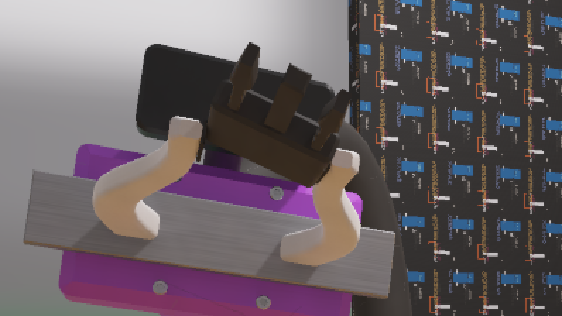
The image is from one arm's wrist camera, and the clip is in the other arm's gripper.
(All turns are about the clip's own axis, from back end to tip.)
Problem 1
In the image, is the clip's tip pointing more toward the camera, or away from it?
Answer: Toward
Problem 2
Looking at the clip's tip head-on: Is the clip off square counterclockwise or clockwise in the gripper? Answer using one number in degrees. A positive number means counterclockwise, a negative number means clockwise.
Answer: -16
